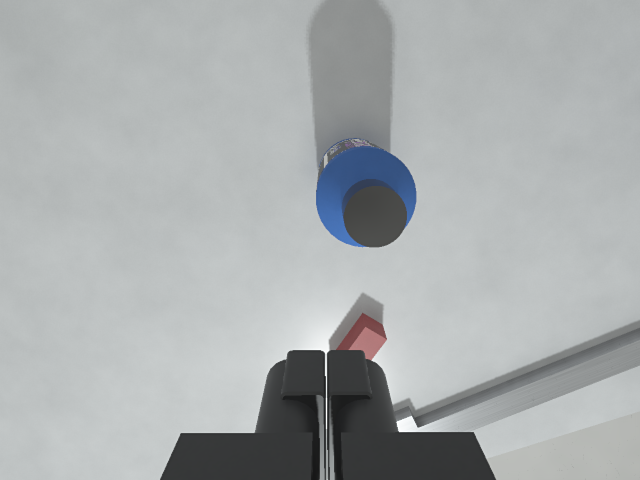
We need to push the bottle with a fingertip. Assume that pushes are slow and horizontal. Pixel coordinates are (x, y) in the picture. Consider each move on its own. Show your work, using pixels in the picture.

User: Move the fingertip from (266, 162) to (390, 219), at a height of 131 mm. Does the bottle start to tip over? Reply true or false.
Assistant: Center of mass: (360, 187)
The push is 131 mm up, and the edge of the base is 27 mm past the center of mass.
Tipping takes table friction over about 0.2, and most tables have more.
Answer: true

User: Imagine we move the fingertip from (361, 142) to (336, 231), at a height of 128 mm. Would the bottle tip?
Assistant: Center of mass: (360, 187)
The push is 128 mm up, and the edge of the base is 27 mm past the center of mass.
Tipping takes table friction over about 0.2, and most tables have more.
Answer: Yes.
